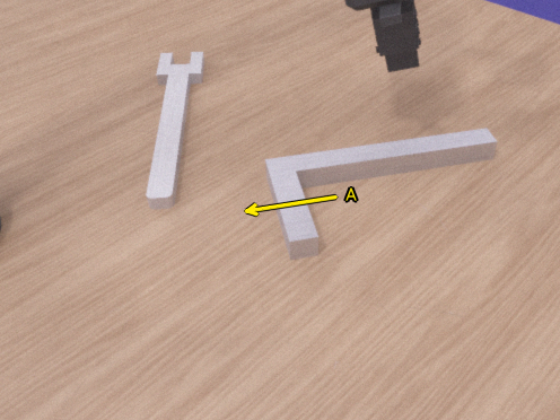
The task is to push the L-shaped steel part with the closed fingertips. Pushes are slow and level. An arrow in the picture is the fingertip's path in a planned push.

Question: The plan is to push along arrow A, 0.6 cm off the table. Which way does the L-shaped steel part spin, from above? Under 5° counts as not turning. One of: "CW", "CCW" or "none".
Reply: CW
